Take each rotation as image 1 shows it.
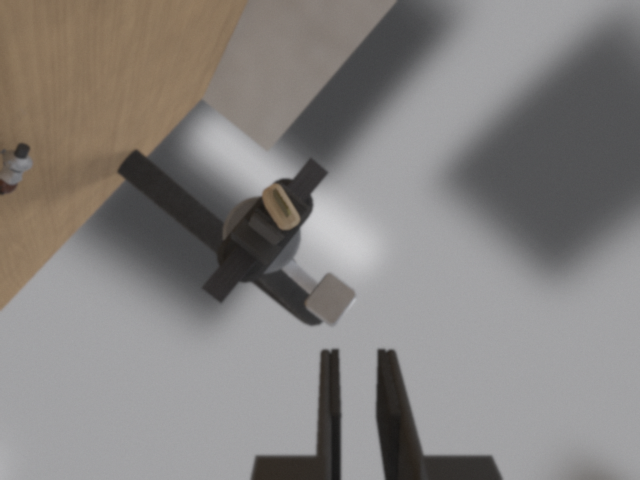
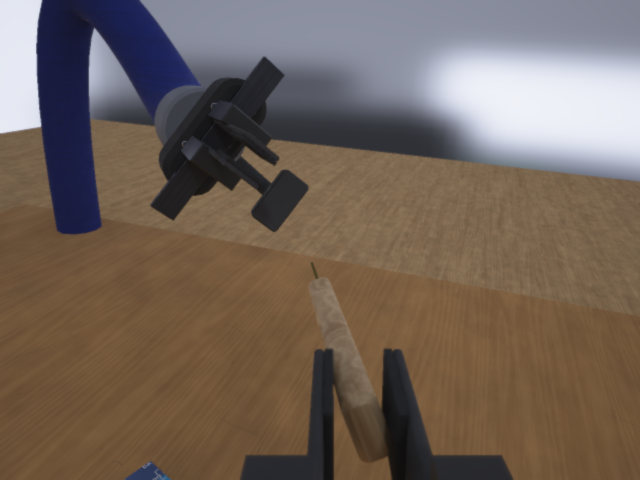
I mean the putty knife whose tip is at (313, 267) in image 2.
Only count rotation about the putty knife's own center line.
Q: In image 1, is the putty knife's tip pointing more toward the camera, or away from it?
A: toward

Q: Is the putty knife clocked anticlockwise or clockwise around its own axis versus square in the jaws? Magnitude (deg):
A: clockwise, 19 degrees
